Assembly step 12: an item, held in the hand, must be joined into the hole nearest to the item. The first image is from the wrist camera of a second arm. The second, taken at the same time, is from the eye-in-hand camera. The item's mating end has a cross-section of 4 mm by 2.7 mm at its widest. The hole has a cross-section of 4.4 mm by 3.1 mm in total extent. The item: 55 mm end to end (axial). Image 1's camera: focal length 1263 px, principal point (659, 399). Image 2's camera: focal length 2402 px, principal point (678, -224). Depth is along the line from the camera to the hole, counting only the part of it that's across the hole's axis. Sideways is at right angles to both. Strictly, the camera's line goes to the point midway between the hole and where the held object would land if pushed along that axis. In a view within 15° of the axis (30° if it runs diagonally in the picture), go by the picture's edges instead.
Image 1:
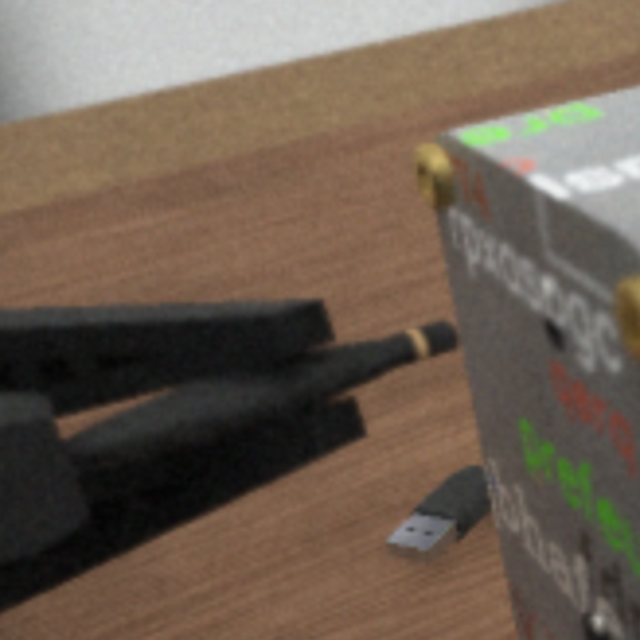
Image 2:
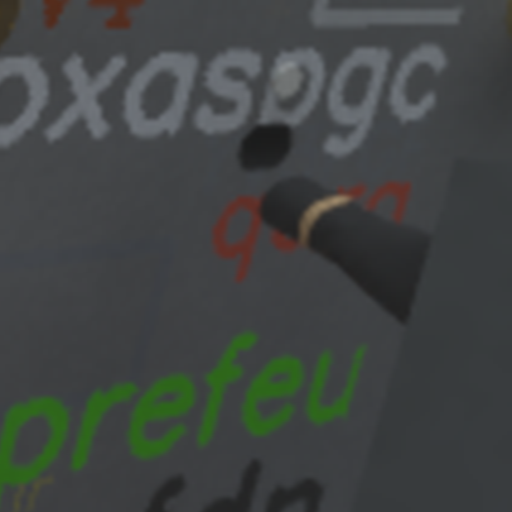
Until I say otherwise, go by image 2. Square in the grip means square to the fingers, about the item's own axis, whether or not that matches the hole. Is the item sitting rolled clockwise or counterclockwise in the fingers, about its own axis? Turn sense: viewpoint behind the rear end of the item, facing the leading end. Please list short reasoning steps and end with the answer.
Across its leading end, its midline runs from (280, 221) to (287, 177)
Square in the fingers, that would run from (284, 219) to (284, 178)
So it's rolled about 11° clockwise
=> Clockwise
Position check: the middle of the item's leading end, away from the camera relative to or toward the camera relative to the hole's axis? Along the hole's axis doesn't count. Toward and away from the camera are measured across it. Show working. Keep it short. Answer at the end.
Image 2: leading end at (284, 199), hole at (265, 146)
Image 1: leading end at (451, 334), hole at (554, 335)
Let g be the gap along the axis, d the offset away from image 2's camera, and s the offset downward in image 2
s ≈ 2.1 mm
In image 2 it looks 2.4 mm out along the axis: 0.76 g + 0.65 d - 0.01 s = 2.4
In image 1 it looks 9.2 mm out along the axis: 0.95 g - 0.21 d + 0.24 s = 9.2
Solving: g = 7.9 mm, d = -5.5 mm
=> Toward
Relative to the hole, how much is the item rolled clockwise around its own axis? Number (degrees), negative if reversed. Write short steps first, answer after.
Across its leading end, its midline runs from (280, 221) to (287, 177)
Matched to the hole, that would run from (278, 221) to (290, 176)
So it's rolled about 9° counterclockwise
=> -9
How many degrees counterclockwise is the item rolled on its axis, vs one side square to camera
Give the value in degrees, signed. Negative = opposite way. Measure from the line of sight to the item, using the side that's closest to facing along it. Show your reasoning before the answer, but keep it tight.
Across its leading end, its midline runs from (280, 221) to (287, 177)
Square to the camera, that would run from (271, 220) to (296, 177)
So it's rolled about 33° counterclockwise
=> 33
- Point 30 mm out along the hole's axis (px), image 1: (229, 434)
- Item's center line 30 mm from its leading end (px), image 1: (121, 437)
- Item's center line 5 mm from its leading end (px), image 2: (347, 234)
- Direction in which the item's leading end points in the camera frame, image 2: [-0.79, -0.29, 0.55]
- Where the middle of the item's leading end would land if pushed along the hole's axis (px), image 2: (193, 145)
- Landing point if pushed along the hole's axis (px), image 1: (529, 311)
